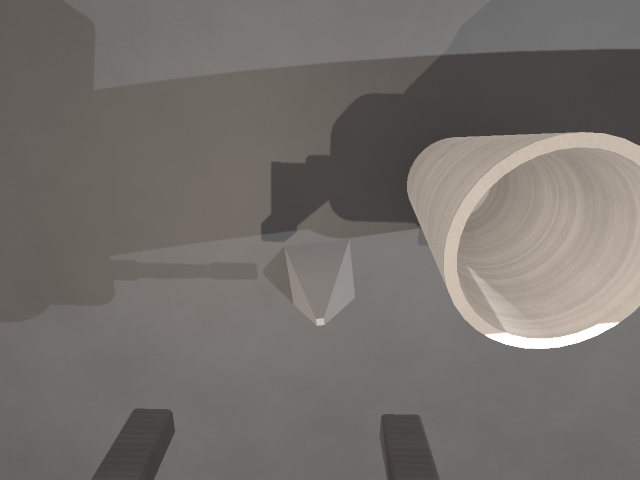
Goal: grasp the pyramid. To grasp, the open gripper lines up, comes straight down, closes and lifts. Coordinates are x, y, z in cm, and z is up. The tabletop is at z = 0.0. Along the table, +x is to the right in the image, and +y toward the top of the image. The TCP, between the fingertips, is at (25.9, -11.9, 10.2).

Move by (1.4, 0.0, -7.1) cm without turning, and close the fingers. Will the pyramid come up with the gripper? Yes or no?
Yes
